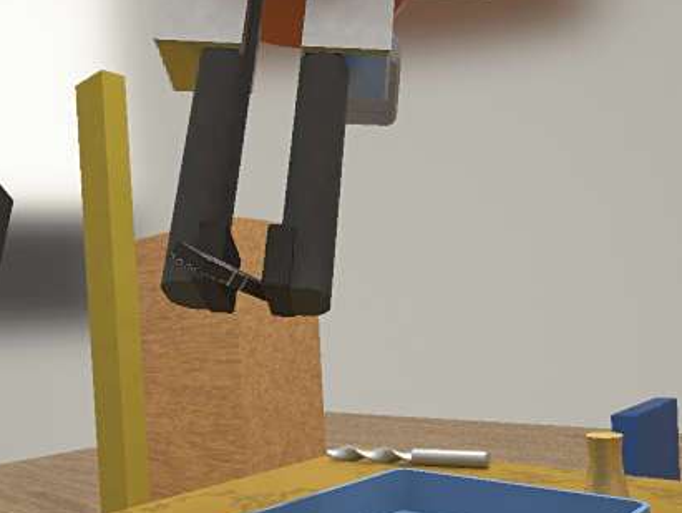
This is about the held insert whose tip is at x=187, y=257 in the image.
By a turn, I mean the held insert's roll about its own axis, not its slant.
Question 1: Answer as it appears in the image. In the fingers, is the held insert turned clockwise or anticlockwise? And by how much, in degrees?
29° clockwise
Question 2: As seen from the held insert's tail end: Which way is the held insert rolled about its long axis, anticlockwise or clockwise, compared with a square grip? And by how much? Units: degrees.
29° anticlockwise
